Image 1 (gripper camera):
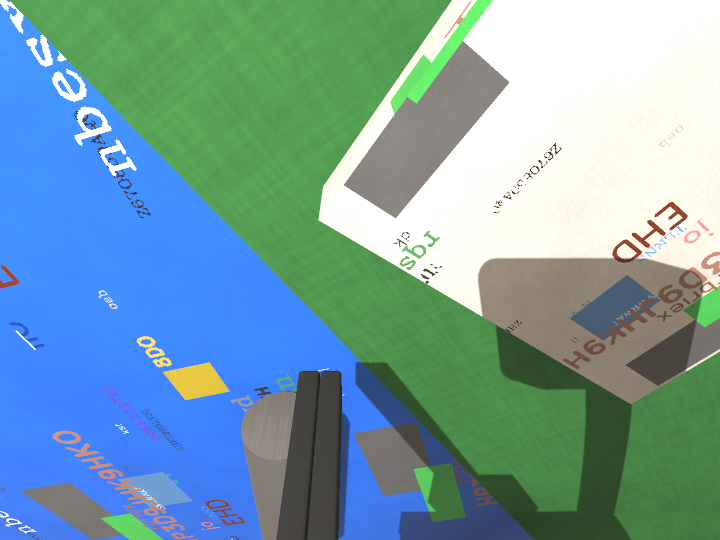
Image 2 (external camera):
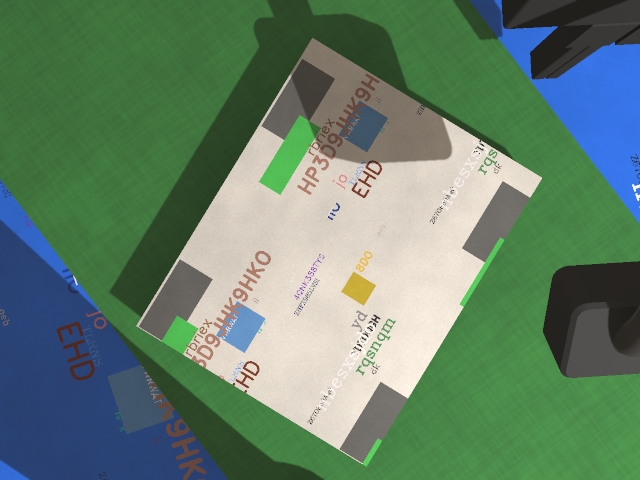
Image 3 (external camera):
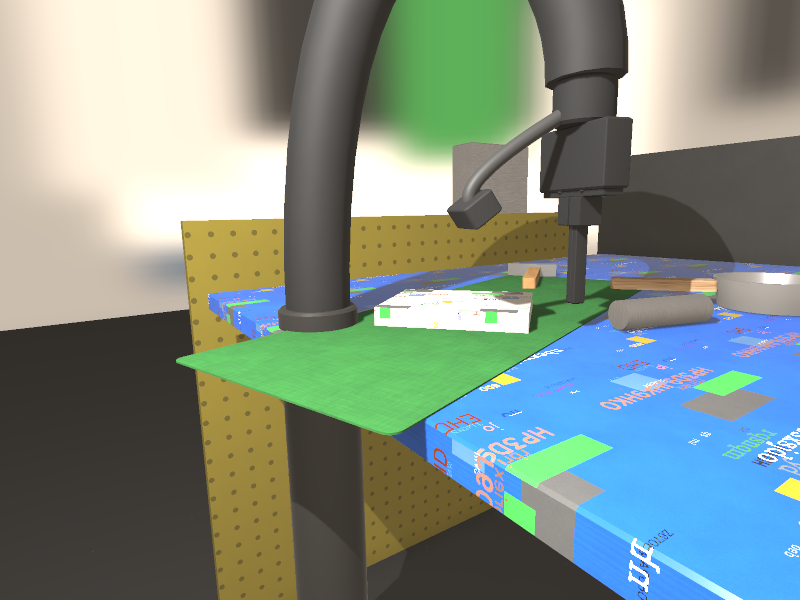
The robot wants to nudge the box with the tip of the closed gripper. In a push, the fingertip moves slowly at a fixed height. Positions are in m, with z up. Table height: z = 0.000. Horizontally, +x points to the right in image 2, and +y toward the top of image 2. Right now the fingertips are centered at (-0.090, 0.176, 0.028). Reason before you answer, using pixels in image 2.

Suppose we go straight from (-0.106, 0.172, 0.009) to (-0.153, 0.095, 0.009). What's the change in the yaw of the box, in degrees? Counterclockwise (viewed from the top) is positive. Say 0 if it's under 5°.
Center of mass: (338, 251)
Path: (502, 81) to (409, 234)
Looking along the push, its line passes 0.026 m left of the center of mass.
Pushing on the left turns it clockwise.
Answer: -13
